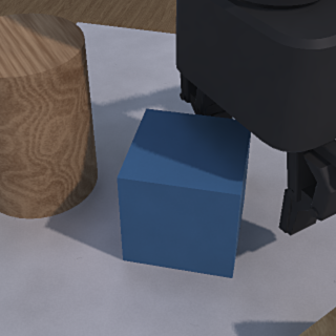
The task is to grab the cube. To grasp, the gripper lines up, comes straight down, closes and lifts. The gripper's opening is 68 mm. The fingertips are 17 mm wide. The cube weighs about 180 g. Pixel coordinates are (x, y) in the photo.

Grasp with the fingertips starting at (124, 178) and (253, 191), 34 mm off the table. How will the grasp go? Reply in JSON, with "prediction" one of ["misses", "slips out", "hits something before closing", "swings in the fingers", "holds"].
{"prediction": "holds"}
